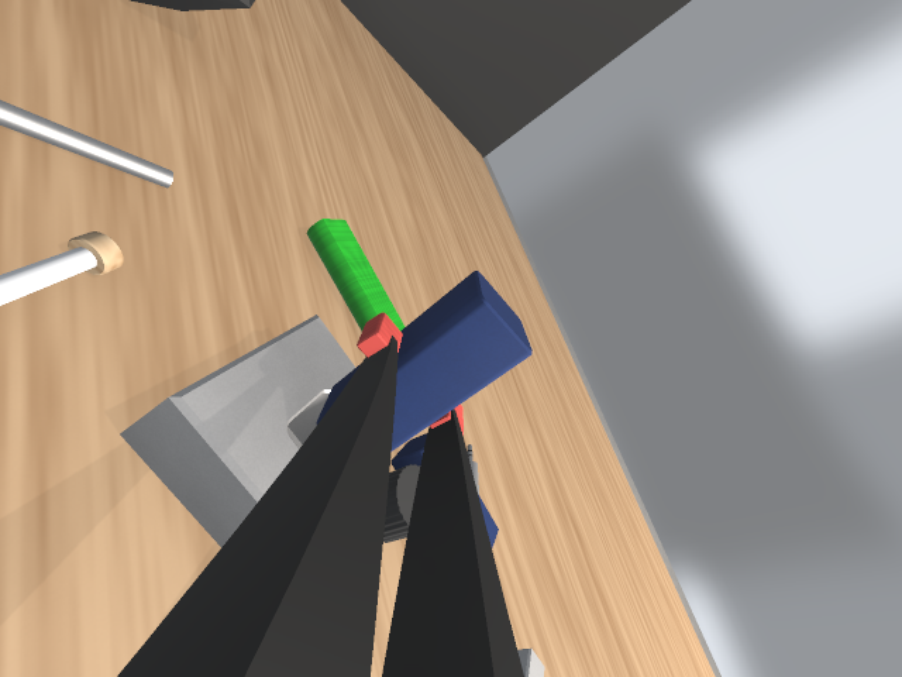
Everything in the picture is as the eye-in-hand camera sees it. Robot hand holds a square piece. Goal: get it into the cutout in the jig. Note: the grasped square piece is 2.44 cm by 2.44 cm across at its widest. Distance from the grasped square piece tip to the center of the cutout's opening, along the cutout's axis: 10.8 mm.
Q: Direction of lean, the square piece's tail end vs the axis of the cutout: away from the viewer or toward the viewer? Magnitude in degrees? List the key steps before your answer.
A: If it were straight, the square piece would be seen about 46° from end-on
It's seen about 53° from end-on
Its tail end leans 53 - 46 = 7° away from the viewer, so its tip points toward the viewer
Answer: Away, 7°

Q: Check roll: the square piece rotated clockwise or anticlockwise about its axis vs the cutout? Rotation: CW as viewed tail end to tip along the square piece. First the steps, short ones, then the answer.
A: Across its tip, its midline runs from (325, 405) to (374, 443)
Matched to the cutout, that would run from (328, 400) to (372, 448)
So it's rolled about 14° anticlockwise
Answer: Anticlockwise

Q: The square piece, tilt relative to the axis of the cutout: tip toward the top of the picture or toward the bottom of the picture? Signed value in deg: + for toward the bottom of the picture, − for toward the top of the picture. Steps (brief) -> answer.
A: Tip at (350, 425)
50 mm back along its center line: (459, 342)
If it were straight, that would be at (466, 369)
The difference has a component of 27.8 px toward the top of the picture
At about 3.32 px/mm, that's 27.8 / 3.32 = 8.4 mm
Its tail end leans asin(8.4 / 50) = 10° that way, so its tip points toward the bottom of the picture
Answer: 10

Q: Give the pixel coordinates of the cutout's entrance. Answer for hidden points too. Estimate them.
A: (330, 434)

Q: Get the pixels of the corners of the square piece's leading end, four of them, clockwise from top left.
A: (334, 385), (379, 422), (368, 468), (315, 427)

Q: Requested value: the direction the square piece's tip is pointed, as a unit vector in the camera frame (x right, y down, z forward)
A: [-0.76, 0.58, 0.30]

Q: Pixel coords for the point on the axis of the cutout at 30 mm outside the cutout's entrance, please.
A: (390, 405)

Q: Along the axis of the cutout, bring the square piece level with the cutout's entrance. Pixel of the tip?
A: (330, 434)
